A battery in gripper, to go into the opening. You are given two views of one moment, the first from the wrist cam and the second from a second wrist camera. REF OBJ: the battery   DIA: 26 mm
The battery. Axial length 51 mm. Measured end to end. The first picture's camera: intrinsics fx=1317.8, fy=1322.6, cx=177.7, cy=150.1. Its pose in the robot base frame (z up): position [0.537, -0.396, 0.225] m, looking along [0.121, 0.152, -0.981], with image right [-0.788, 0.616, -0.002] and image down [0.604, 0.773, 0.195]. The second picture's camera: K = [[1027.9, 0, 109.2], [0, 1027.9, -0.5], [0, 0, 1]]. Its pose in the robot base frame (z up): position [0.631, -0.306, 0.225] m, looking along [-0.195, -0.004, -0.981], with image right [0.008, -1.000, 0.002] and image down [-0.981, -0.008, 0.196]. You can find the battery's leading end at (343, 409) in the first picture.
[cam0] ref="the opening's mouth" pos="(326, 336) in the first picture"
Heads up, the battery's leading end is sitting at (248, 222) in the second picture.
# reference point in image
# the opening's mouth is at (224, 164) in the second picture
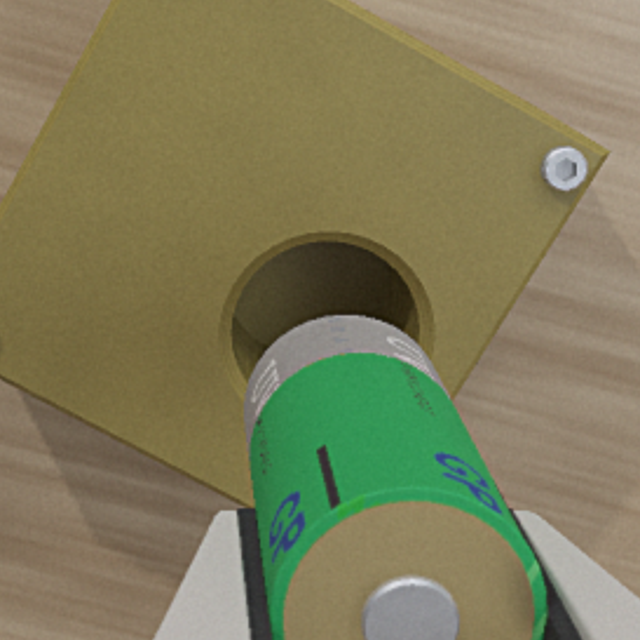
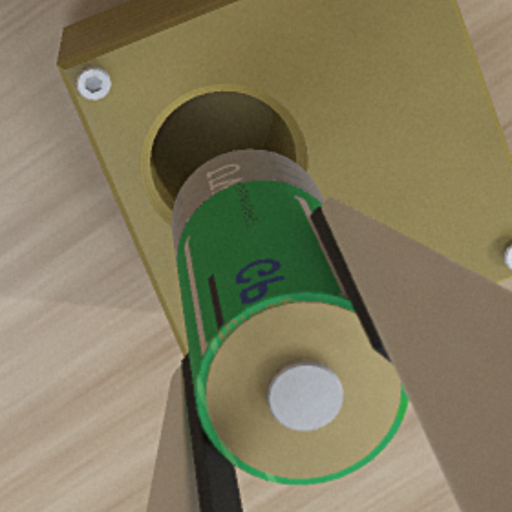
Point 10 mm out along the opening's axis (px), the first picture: (334, 359)
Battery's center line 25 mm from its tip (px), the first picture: (370, 496)
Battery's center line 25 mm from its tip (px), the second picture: (271, 292)
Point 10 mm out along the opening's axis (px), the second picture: (230, 183)
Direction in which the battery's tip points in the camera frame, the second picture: [0.00, -0.20, 0.98]
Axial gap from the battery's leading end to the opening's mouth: 29.1 mm
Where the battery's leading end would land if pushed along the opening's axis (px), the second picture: (228, 161)
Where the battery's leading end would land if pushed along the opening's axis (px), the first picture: (319, 335)
